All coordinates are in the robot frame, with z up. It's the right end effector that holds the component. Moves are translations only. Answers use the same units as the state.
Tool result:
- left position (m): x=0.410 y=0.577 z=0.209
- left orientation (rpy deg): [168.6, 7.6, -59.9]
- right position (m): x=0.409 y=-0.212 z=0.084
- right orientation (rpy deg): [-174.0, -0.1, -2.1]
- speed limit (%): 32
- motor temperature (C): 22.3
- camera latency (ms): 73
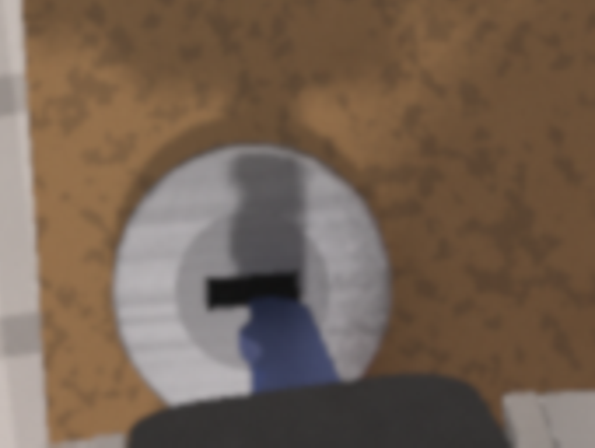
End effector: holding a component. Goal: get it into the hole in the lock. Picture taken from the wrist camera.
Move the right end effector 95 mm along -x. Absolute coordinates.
x=0.314 y=-0.212 z=0.084

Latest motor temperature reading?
22.3 C
